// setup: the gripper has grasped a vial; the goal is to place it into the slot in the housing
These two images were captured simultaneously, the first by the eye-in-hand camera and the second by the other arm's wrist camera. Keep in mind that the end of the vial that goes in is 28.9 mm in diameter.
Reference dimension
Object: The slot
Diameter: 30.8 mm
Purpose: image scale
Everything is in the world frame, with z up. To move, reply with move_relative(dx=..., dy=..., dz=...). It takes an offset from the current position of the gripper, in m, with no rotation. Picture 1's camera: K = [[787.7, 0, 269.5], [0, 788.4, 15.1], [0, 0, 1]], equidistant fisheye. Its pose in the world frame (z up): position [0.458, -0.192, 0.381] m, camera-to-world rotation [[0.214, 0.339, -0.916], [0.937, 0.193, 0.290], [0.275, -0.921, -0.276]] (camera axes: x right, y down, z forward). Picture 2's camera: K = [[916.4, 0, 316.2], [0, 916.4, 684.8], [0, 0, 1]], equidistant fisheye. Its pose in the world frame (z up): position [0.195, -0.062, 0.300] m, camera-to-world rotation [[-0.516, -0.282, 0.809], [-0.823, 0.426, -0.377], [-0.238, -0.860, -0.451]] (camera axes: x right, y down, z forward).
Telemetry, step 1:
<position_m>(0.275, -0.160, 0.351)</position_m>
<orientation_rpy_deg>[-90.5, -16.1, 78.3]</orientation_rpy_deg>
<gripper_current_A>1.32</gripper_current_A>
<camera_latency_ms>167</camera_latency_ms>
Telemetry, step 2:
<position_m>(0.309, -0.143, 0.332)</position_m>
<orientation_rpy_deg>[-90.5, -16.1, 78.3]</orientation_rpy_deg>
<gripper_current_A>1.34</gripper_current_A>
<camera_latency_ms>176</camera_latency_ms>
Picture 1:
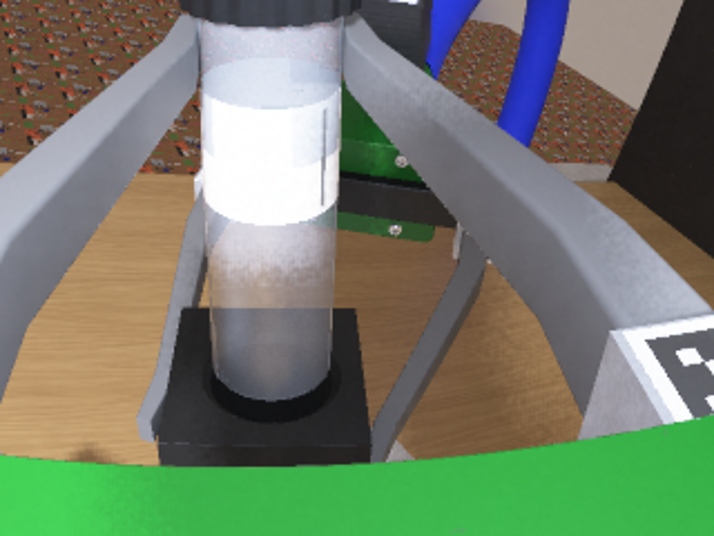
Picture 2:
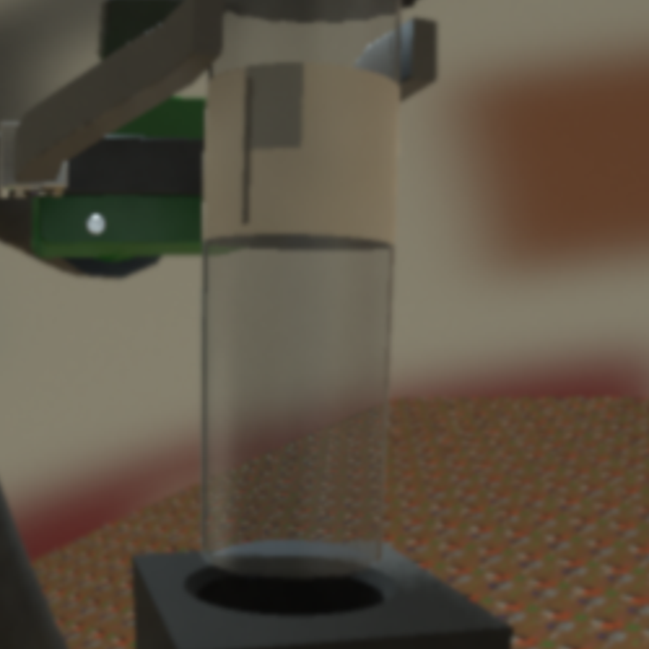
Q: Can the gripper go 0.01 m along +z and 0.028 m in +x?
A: move_relative(dx=0.028, dy=0.000, dz=0.010)

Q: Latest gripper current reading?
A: 1.34 A

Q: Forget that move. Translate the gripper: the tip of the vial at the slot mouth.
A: move_relative(dx=0.000, dy=0.001, dz=-0.004)
